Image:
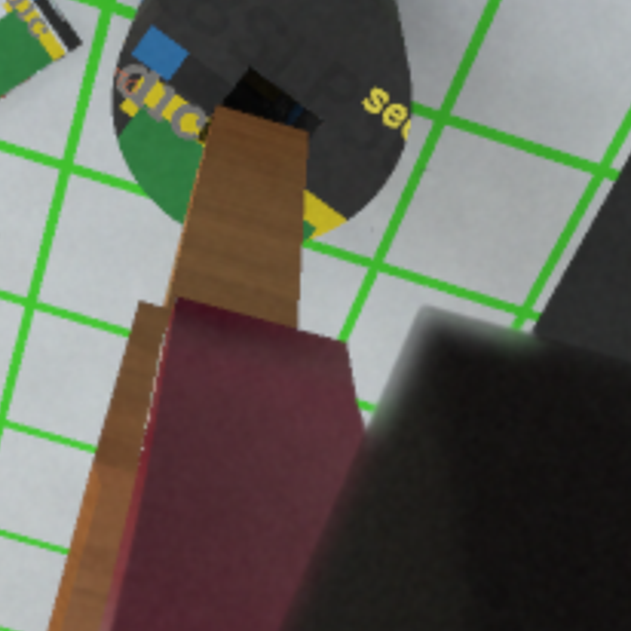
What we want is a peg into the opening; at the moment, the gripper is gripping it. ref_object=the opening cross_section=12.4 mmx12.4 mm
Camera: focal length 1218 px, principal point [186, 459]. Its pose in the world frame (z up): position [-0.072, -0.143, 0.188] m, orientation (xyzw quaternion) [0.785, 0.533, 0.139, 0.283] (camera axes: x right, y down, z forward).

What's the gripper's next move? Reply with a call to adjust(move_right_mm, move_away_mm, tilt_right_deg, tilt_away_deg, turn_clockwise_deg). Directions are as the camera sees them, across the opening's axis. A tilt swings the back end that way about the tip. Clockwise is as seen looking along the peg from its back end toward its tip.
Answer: adjust(0.9, 0.4, 1, 2, 21)
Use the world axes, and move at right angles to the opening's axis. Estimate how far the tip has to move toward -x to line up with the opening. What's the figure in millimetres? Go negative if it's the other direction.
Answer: -0.7
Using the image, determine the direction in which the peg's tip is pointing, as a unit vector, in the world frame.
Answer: [0.04, 0.00, -1.00]
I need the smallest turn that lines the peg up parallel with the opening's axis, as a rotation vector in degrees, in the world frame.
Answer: [0, 2, 0]
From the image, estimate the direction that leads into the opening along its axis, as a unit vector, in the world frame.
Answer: [0.00, 0.00, -1.00]
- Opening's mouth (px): [258, 130]
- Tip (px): [248, 162]
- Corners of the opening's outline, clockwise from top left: [250, 66], [322, 122], [266, 189], [195, 138]
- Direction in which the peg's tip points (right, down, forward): [0.10, -0.57, 0.82]
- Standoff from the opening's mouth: 12.5 mm
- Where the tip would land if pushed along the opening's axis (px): [252, 126]
